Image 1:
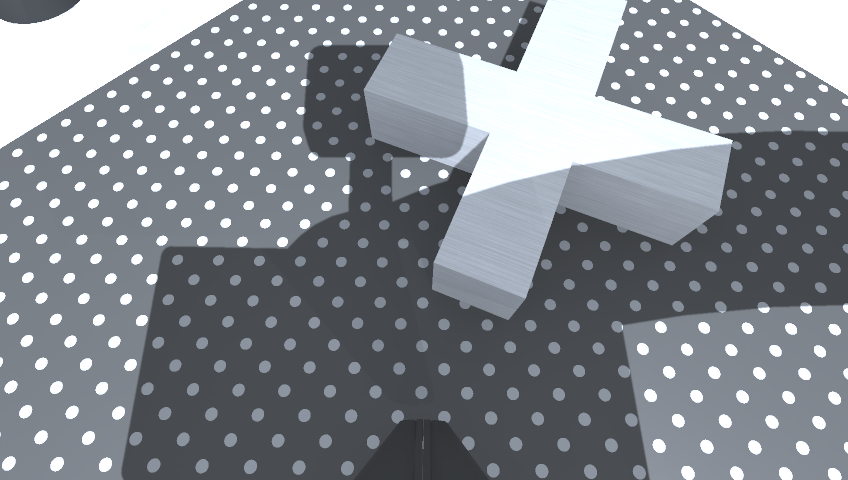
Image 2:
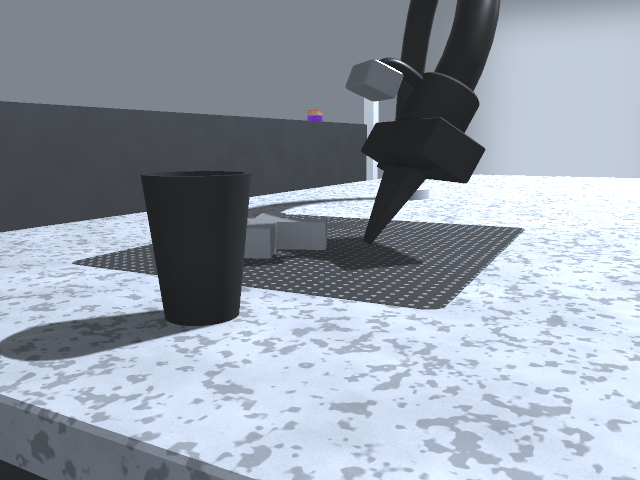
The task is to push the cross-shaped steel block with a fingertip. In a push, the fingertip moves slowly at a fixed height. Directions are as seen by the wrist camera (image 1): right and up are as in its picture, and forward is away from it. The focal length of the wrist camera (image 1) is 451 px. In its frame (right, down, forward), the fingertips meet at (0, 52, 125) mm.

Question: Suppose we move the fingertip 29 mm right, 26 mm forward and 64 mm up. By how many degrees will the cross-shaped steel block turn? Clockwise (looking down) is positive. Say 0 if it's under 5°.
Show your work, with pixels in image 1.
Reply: The push goes from (423, 425) to (509, 202).
In image 1, it goes mostly up.
The center of mass is at (533, 138). Projected to the push's height, it's at (528, 152).
The push's line passes through the center of mass.
Pushing up, through the center of mass, slides it with almost no turn.
Answer: 0
